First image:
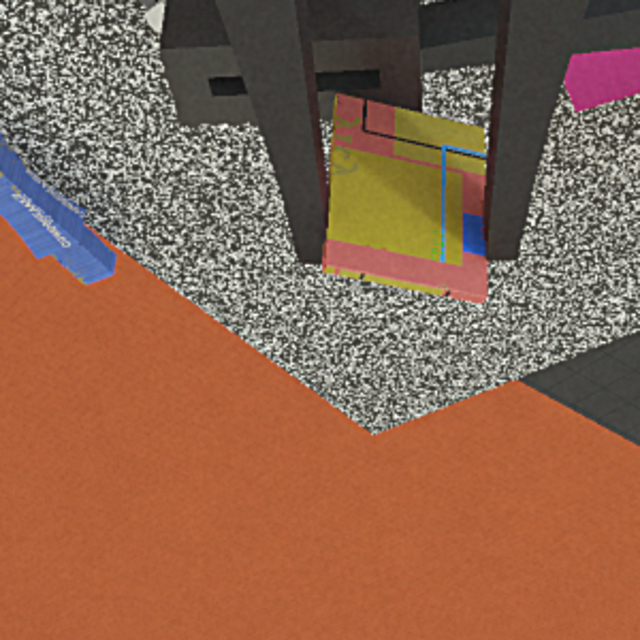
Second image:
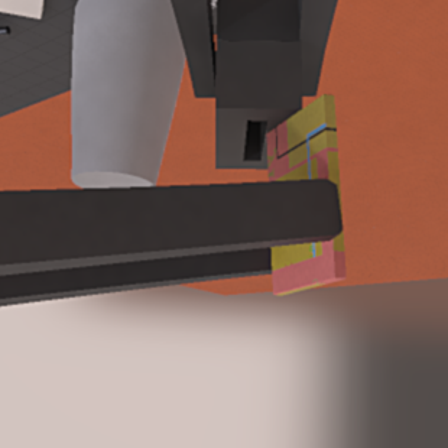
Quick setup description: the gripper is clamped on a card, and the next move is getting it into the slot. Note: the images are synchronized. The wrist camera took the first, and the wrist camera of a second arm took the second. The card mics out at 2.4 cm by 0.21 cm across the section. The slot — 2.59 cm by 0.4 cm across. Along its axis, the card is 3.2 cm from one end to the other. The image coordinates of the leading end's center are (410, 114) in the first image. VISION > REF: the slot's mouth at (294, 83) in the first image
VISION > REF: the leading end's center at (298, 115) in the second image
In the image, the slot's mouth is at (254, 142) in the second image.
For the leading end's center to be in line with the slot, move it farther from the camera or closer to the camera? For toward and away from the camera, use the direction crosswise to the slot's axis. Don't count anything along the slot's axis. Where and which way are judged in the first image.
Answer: Closer
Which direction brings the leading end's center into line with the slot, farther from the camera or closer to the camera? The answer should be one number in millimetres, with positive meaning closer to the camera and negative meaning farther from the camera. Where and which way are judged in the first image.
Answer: +6
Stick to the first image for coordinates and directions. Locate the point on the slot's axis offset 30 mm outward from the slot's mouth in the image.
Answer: (286, 239)
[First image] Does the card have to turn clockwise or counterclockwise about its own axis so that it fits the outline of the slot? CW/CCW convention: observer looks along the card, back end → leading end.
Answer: Counterclockwise
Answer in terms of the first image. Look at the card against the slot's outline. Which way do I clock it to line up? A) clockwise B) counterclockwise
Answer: B
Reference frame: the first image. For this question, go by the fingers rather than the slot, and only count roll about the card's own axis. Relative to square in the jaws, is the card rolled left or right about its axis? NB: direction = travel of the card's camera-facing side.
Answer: Right
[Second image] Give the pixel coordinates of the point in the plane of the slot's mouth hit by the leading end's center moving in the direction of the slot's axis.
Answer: (298, 113)
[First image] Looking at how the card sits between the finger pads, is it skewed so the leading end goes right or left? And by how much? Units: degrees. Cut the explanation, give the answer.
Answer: 2 degrees right
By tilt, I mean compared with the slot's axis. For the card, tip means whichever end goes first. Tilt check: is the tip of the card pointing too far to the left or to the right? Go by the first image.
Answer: right
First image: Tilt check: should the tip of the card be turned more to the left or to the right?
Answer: left
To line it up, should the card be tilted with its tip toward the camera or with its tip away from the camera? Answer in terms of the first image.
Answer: Tilt it 2° with its tip away from the camera.
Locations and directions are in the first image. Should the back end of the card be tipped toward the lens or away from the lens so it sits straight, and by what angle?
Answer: Toward the lens, 2°
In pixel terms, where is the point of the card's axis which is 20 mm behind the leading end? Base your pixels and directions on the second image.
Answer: (303, 220)
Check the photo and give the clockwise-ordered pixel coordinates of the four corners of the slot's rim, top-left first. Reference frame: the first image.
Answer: (207, 77), (379, 69), (381, 88), (212, 96)
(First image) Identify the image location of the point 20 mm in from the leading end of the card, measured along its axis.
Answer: (407, 217)
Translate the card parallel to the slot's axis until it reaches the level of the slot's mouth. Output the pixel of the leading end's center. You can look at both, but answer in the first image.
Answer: (410, 112)
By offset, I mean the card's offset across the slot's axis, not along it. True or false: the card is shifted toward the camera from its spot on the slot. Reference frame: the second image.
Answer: True
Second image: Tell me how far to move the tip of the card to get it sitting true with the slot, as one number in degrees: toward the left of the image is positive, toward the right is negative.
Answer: -2°
